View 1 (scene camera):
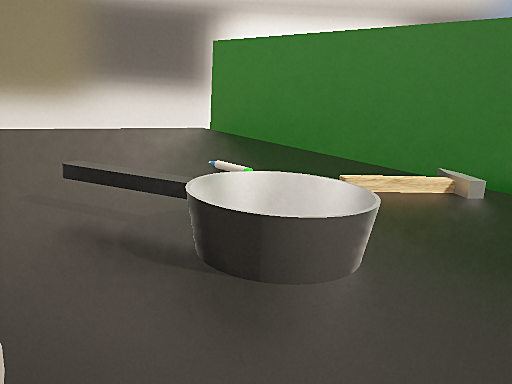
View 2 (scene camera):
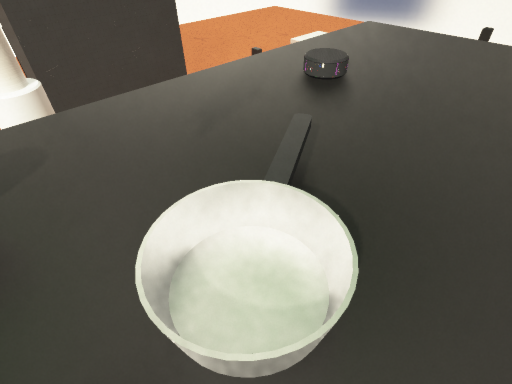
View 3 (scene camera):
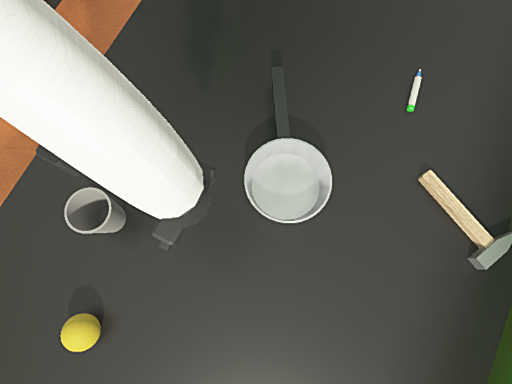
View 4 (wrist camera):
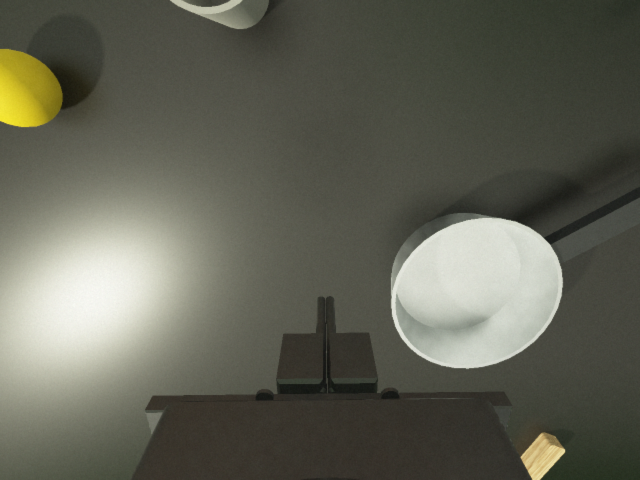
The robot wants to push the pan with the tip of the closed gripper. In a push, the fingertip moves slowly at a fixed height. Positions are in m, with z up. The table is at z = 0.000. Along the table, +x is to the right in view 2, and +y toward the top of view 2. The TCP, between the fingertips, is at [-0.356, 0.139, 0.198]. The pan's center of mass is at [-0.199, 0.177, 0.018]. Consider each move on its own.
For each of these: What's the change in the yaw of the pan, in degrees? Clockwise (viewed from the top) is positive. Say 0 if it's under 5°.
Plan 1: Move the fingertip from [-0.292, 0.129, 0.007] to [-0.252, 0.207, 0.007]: 35
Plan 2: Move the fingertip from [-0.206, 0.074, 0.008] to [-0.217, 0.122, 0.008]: 8
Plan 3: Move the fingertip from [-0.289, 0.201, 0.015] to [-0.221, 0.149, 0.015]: -27
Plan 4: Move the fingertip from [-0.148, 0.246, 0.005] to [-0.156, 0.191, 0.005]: 23
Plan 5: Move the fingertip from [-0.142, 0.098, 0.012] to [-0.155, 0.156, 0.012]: -13
